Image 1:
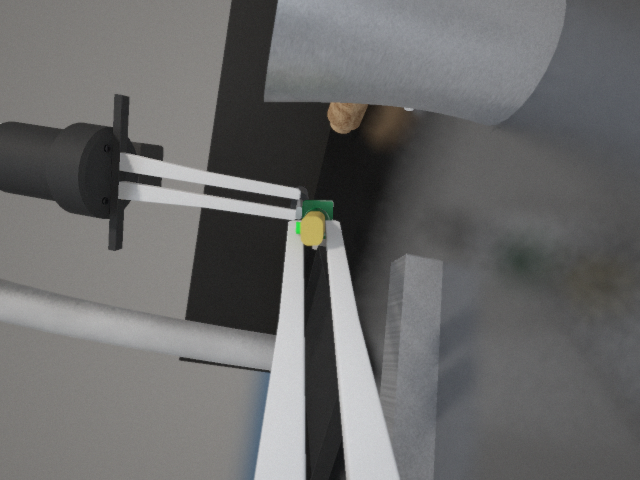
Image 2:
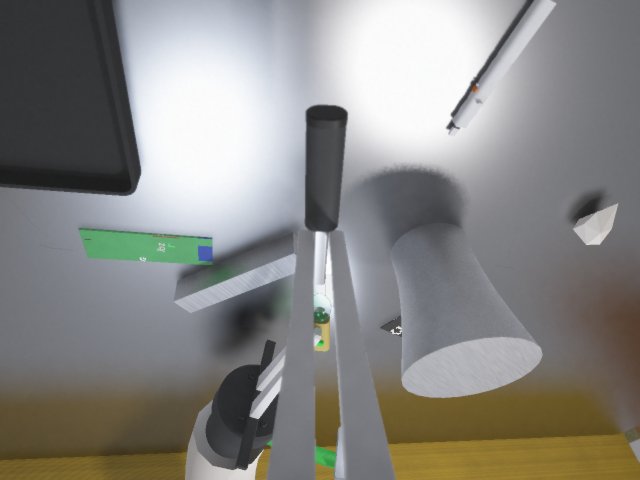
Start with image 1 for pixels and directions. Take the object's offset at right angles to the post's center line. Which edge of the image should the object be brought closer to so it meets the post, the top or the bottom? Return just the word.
top

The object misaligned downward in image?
Yes

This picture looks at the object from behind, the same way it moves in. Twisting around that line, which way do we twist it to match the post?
Clockwise.

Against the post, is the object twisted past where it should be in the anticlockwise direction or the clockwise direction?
anticlockwise

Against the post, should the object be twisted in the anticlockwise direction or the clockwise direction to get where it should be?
clockwise

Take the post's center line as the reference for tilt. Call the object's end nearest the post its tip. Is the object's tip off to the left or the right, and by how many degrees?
The right, 5°

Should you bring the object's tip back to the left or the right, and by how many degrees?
The left, 5°

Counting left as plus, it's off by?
-10 mm

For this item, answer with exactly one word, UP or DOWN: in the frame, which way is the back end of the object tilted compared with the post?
UP

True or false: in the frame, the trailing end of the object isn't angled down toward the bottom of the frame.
True
